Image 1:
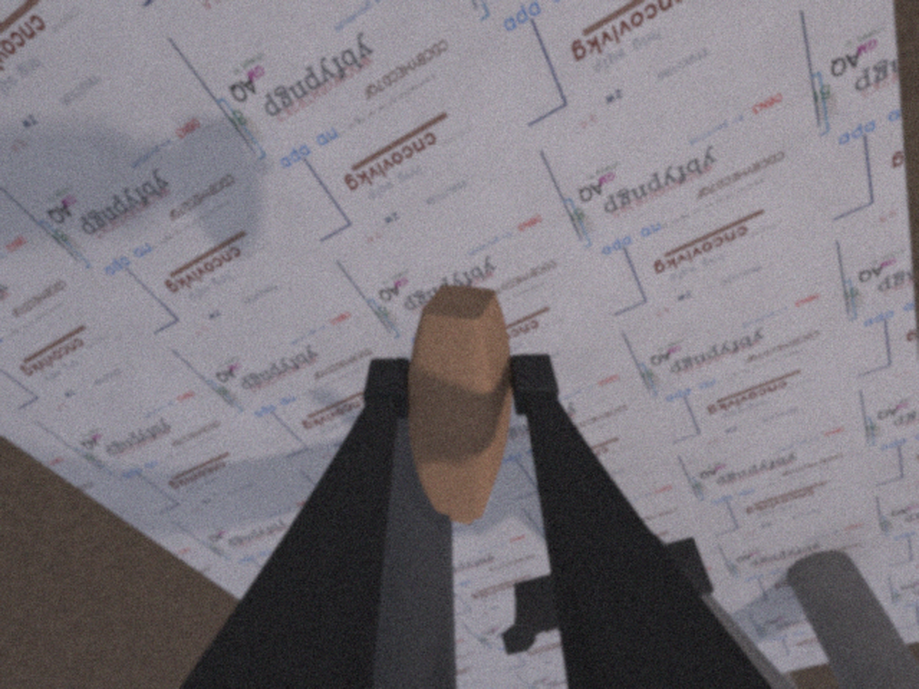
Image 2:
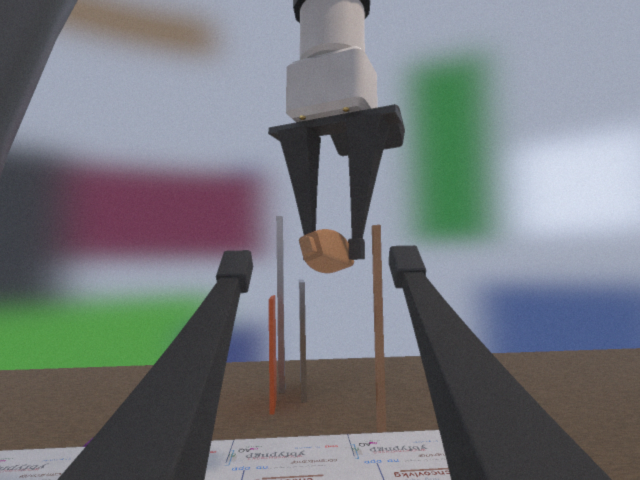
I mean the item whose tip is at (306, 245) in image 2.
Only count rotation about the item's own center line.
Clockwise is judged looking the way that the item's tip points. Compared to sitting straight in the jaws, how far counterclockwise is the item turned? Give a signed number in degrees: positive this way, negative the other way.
-18

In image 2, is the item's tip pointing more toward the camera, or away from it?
toward

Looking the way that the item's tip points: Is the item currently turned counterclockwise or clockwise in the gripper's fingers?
clockwise

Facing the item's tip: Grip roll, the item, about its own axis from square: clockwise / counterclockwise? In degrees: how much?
18° counterclockwise
